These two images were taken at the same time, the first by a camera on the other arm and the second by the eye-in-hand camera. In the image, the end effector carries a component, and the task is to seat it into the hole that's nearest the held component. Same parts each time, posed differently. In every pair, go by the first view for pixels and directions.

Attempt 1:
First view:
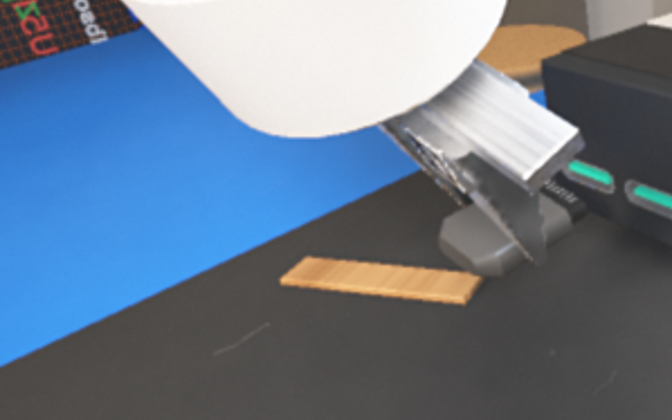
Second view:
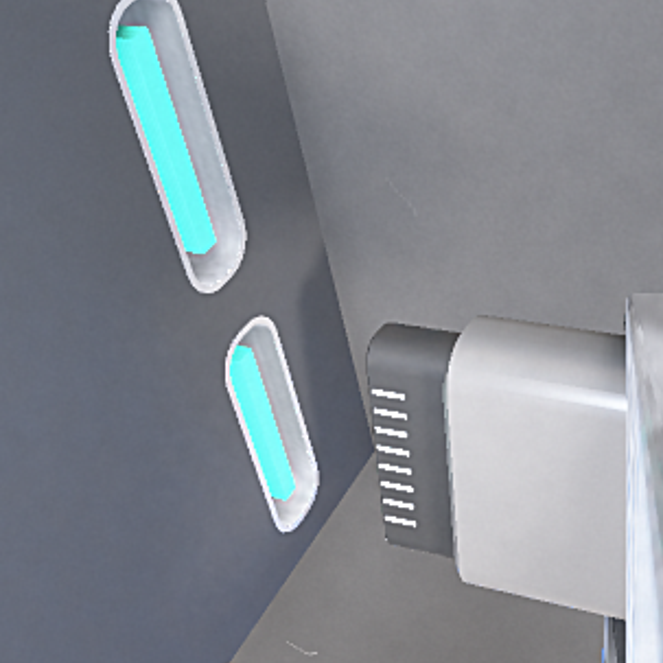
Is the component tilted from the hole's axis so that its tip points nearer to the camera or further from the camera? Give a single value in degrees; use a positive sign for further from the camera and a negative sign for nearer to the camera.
-1

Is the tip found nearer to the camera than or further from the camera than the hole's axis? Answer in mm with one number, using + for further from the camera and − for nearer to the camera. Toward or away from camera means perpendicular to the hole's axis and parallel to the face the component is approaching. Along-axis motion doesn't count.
2.9

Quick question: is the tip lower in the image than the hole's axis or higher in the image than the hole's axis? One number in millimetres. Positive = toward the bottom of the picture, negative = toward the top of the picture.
2.7

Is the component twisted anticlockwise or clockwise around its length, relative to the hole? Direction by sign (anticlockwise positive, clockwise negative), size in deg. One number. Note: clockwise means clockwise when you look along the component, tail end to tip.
-12

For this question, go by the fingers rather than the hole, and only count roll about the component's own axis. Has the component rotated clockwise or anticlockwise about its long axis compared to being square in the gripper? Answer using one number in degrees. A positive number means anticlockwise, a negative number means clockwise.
0

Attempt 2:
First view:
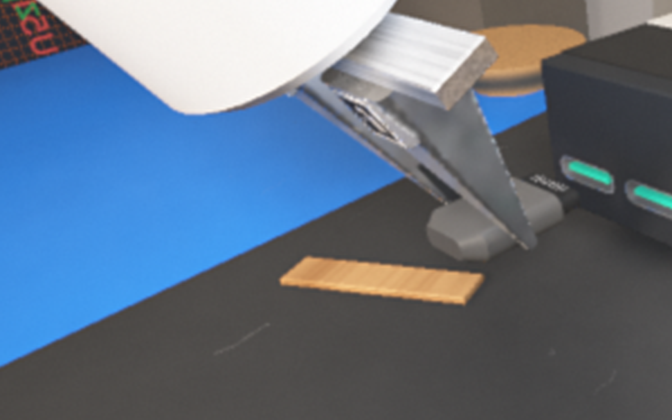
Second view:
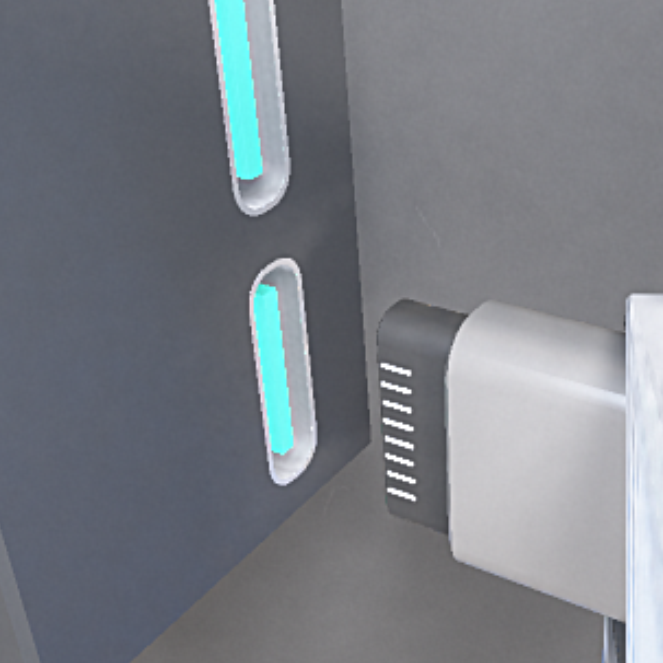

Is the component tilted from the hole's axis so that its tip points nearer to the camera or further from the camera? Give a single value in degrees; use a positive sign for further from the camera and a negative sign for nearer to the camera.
0

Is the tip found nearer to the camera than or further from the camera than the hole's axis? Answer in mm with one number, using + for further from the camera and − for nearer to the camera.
0.0

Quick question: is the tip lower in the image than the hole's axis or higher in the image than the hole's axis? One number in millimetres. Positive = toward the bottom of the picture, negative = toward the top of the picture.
0.0

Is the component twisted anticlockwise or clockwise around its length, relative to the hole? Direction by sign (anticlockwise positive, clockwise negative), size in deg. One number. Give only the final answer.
0

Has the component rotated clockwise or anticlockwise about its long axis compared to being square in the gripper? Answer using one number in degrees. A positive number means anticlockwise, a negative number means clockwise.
0

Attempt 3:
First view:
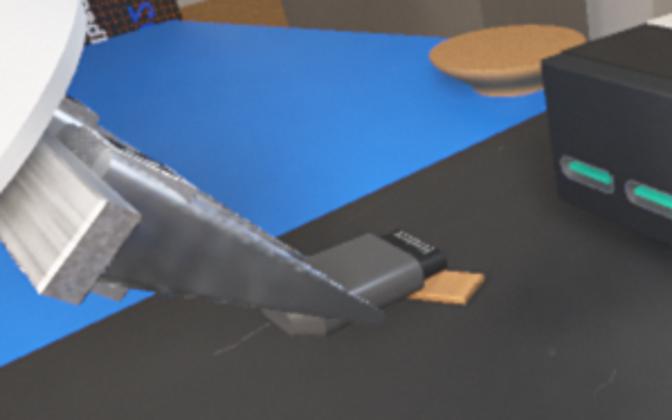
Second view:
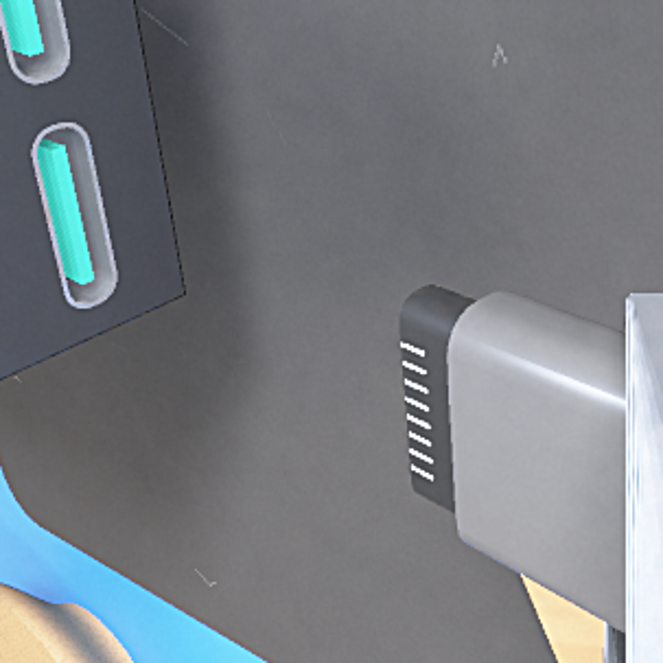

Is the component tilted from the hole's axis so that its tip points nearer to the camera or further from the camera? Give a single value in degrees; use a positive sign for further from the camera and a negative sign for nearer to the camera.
4

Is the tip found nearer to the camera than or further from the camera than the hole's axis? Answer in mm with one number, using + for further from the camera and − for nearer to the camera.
2.3

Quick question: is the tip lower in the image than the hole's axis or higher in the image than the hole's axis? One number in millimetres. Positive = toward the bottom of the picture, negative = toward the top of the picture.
-1.3

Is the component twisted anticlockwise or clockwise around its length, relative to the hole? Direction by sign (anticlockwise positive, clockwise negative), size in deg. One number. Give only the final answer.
-1

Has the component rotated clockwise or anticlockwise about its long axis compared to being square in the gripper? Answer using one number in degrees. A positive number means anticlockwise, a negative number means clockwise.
0

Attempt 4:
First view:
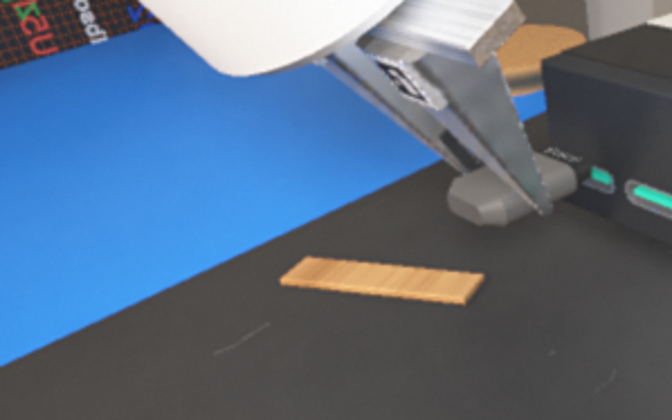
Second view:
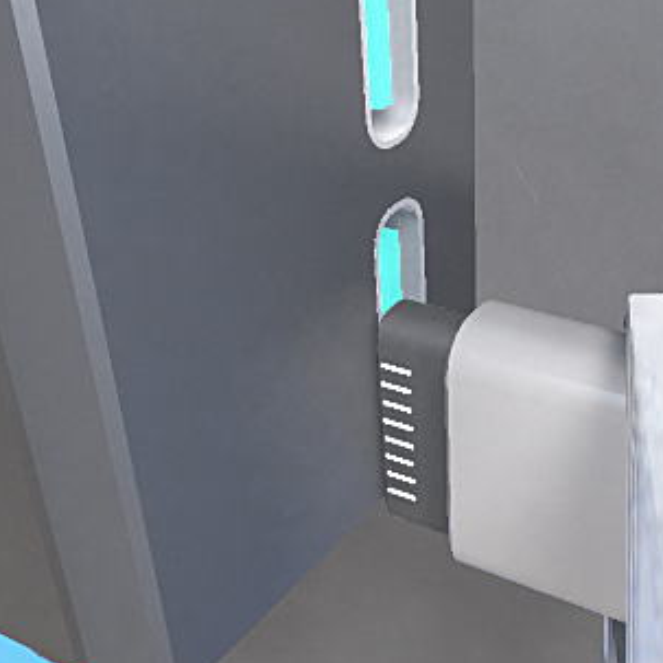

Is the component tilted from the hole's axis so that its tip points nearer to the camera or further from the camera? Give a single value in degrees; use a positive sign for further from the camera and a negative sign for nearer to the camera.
0

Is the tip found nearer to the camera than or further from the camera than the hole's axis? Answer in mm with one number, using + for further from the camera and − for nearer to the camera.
5.7

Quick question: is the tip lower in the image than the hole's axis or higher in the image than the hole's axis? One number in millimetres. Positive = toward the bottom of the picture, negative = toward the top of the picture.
-7.1

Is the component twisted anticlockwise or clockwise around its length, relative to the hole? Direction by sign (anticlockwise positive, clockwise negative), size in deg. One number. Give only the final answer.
0

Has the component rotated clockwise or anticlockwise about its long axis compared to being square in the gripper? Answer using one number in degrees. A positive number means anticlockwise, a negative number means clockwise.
0

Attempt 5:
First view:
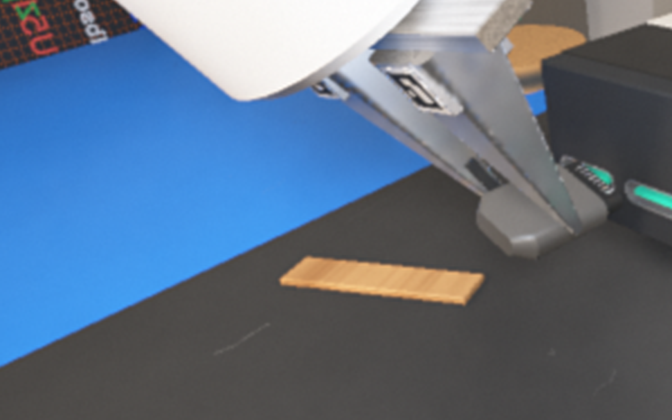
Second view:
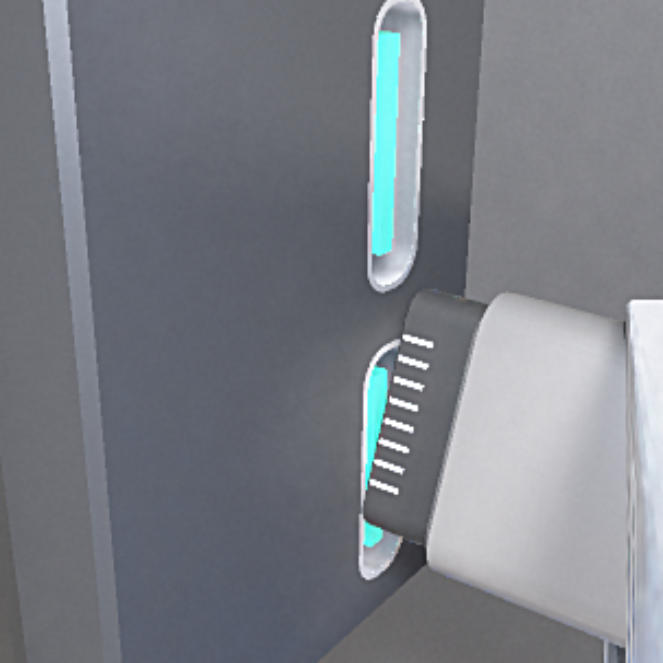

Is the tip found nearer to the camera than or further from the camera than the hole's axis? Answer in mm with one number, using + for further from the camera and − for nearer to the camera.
-4.0

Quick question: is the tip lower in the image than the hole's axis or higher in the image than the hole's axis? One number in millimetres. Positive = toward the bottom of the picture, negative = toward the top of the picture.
5.1

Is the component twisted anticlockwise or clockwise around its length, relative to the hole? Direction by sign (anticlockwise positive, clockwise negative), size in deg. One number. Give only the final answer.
-19

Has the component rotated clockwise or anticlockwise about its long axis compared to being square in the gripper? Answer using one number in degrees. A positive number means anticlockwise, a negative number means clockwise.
-27
